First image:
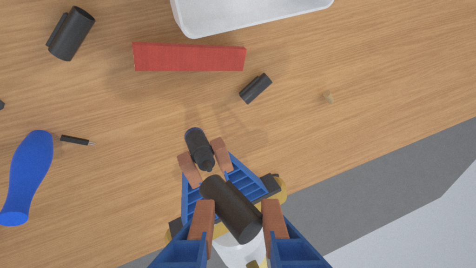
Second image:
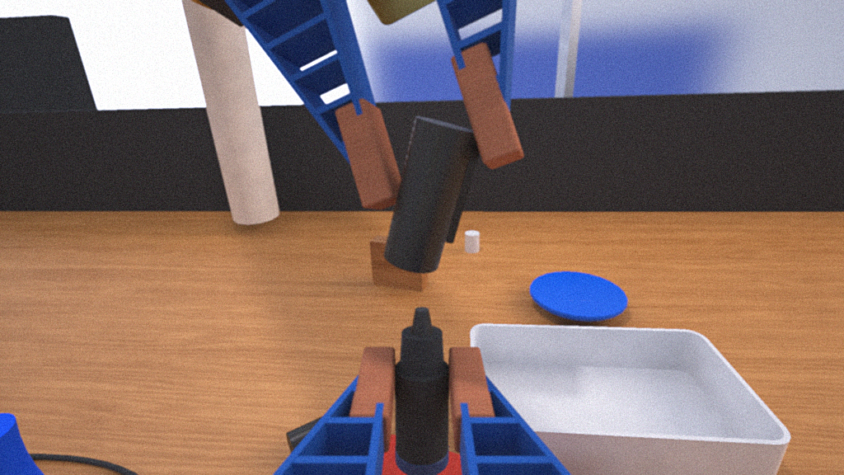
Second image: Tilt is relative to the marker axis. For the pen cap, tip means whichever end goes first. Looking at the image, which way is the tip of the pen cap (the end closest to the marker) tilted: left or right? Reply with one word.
left

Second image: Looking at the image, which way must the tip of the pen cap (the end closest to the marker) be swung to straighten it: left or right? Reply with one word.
right

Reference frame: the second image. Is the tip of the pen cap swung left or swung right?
It's swung left.

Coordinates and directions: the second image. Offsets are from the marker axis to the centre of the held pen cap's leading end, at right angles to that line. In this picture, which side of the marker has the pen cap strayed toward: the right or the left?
It has strayed toward the left.

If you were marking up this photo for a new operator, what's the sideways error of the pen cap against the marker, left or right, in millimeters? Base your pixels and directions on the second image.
Left, 3.5 mm

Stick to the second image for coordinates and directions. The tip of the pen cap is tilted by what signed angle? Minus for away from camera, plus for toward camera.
-9°
